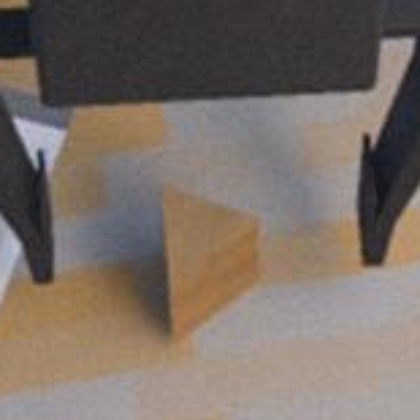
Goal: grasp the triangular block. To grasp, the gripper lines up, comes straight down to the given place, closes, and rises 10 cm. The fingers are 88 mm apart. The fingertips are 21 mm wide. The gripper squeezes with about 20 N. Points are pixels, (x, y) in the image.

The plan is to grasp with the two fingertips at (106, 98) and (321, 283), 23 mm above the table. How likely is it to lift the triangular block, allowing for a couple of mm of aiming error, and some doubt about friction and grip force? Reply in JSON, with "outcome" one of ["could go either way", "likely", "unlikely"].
{"outcome": "could go either way"}
